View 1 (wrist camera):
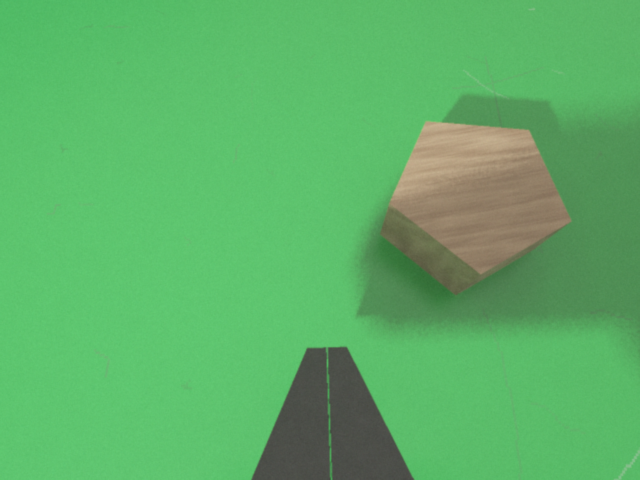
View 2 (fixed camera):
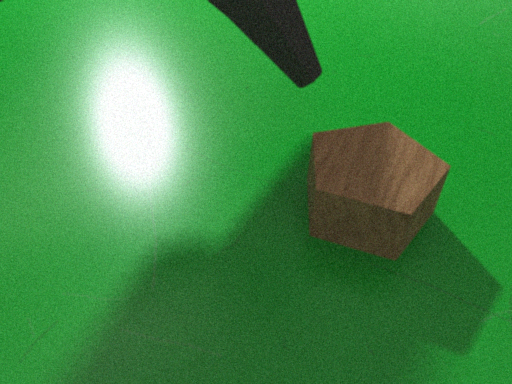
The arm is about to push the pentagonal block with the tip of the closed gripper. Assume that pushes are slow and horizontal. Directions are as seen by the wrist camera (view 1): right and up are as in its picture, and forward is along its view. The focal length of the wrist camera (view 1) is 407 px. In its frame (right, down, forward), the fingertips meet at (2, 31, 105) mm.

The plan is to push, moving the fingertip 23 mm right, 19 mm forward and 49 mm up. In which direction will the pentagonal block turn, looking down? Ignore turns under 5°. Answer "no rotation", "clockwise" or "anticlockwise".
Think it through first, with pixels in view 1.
The push goes from (327, 358) to (400, 179).
In view 1, it goes mostly up.
The center of mass is at (466, 204). Projected to the push's height, it's at (472, 195).
The push's line passes left of the center of mass.
Pushing up, left of the center of mass, turns it clockwise.
Answer: clockwise

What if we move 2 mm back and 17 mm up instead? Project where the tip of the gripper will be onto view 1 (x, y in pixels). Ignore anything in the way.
(327, 295)
